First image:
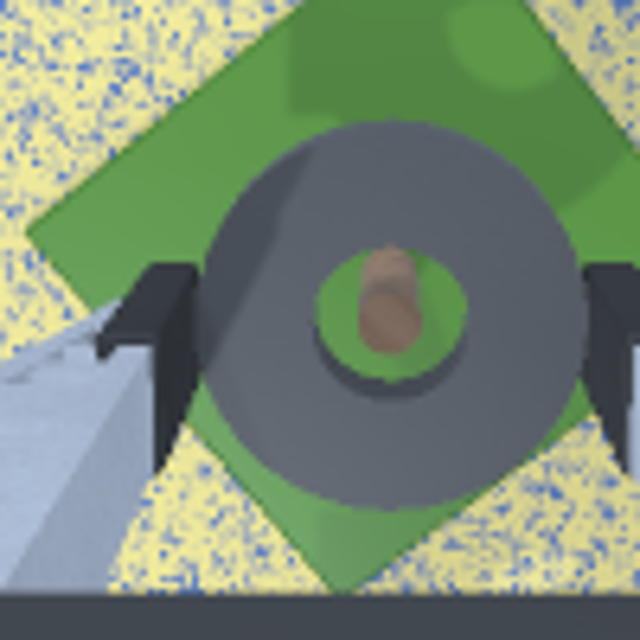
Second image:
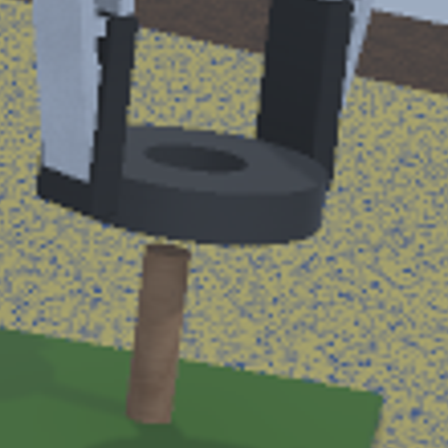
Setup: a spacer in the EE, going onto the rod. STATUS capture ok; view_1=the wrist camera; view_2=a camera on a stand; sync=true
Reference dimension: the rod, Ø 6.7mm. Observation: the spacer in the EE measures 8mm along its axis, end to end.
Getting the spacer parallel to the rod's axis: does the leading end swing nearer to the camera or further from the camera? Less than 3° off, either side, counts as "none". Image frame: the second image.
none
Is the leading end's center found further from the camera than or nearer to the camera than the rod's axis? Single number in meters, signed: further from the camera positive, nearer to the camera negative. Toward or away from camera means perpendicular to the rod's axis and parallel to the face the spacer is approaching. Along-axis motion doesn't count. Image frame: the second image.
-0.0025
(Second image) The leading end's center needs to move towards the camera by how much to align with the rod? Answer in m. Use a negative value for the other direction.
-0.0025
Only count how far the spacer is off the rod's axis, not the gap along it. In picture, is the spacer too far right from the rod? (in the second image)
Yes
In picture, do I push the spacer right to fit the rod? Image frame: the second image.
No
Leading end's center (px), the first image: (390, 307)
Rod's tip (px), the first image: (389, 324)
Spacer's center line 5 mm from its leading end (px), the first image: (391, 319)
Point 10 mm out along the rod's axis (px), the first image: (389, 348)
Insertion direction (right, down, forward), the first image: [0.00, -0.23, 0.97]
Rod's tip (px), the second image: (167, 249)
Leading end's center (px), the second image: (189, 209)
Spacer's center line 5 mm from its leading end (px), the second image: (193, 175)
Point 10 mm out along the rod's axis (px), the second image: (175, 182)
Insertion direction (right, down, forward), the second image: [-0.08, 0.98, 0.18]
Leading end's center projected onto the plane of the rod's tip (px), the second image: (184, 256)
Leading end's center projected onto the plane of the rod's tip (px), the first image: (390, 291)
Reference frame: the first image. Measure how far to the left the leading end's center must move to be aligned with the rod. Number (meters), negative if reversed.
+0.0001
